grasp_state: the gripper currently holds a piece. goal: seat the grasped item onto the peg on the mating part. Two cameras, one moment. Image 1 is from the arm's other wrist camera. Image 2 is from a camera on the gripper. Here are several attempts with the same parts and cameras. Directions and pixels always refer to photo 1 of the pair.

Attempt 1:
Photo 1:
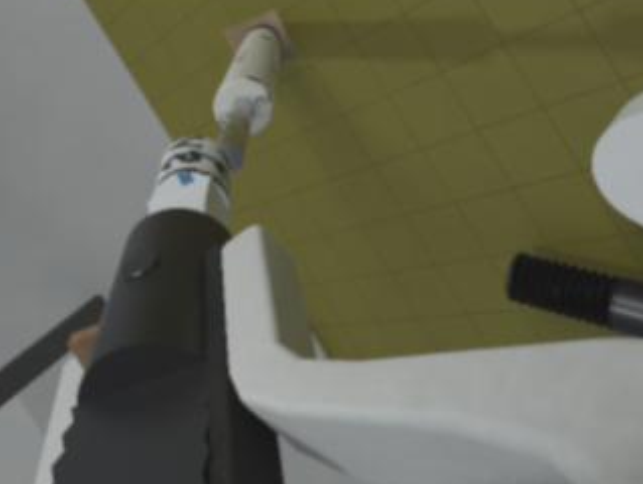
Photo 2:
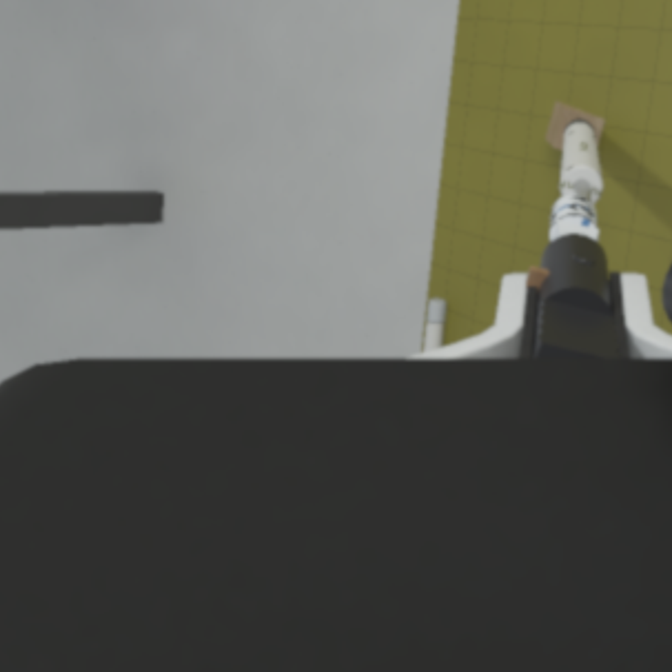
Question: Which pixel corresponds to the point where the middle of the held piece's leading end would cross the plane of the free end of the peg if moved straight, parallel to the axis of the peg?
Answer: [203, 150]
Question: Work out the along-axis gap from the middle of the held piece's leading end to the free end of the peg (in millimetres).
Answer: 9

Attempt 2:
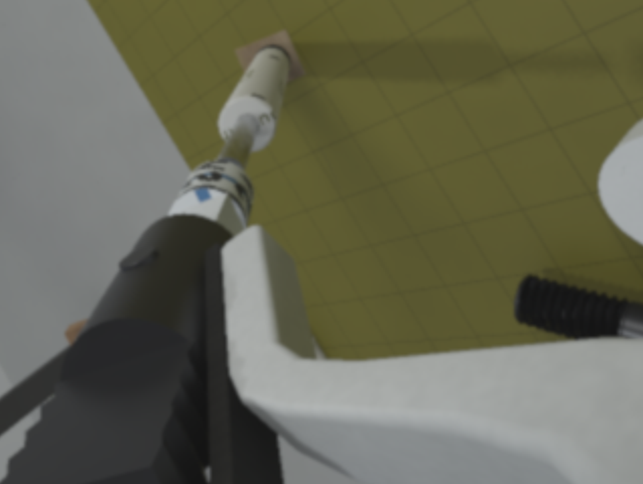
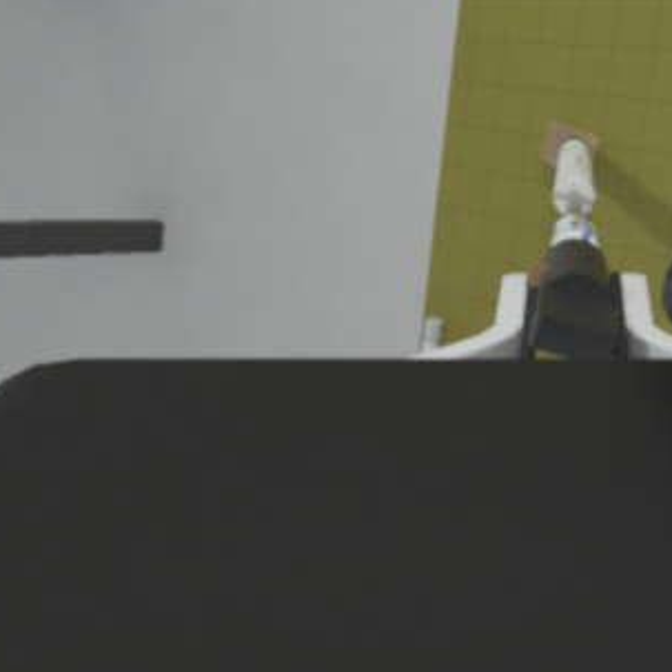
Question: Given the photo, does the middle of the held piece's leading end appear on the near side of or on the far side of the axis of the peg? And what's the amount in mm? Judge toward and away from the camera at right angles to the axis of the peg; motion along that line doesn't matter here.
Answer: 0 mm
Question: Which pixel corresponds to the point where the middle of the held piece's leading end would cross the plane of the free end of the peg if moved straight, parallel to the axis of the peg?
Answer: [228, 172]
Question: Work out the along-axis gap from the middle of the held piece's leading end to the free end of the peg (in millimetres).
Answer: 11
